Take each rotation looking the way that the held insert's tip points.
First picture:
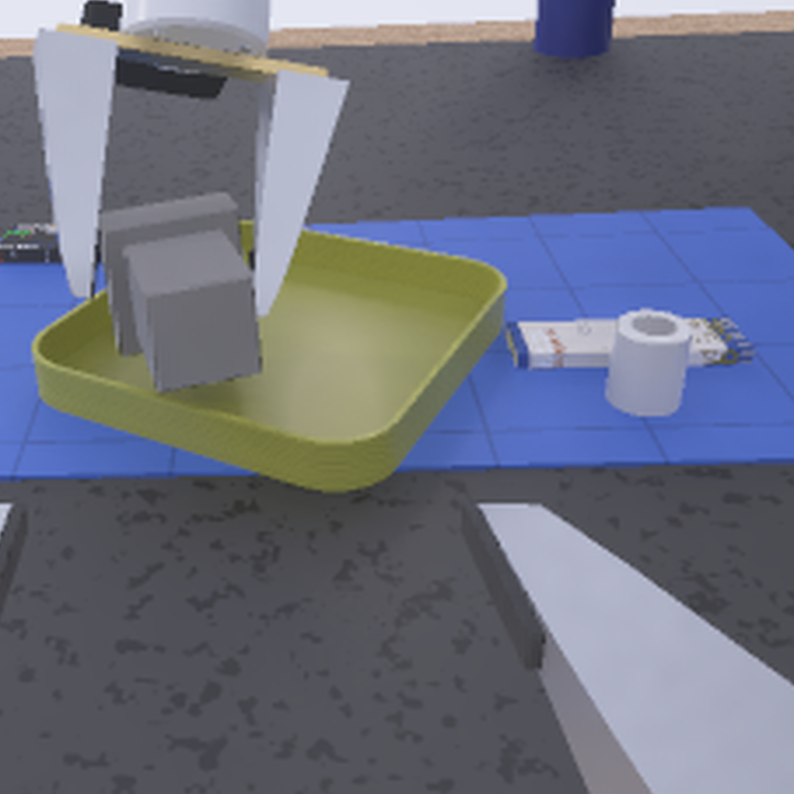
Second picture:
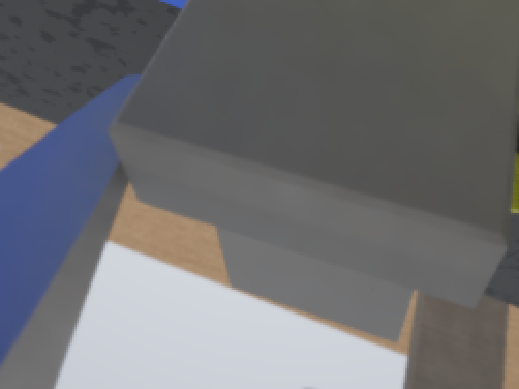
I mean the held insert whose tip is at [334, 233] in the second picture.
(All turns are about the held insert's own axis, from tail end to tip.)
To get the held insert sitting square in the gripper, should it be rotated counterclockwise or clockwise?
Counterclockwise
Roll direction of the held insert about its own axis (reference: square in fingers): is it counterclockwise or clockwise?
Clockwise
